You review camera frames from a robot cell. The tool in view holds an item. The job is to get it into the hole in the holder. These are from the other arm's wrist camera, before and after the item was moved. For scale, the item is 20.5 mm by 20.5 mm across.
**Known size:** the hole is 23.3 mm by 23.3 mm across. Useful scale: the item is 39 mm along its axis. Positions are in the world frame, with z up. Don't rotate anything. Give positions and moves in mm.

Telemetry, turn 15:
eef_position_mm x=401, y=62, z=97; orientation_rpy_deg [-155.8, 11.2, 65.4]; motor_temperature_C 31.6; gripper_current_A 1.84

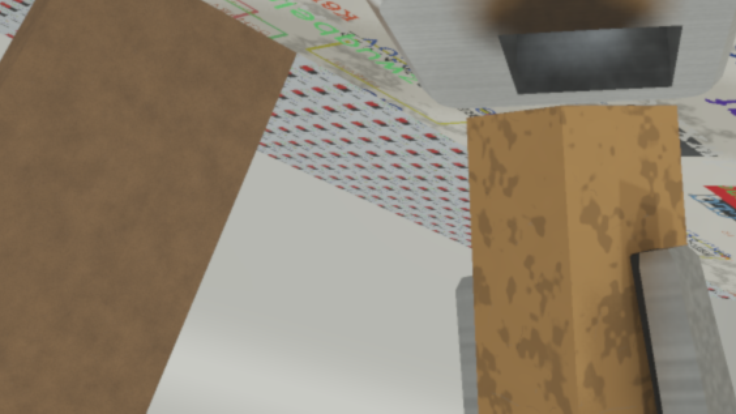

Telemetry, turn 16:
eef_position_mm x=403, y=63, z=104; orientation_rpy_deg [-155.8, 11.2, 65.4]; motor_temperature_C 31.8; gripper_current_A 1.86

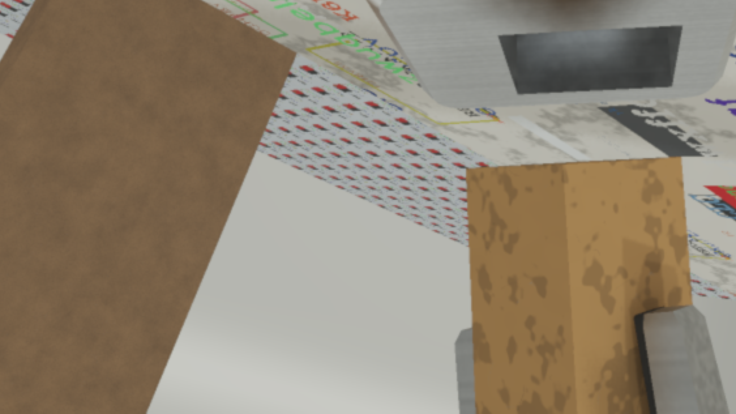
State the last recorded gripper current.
1.86 A
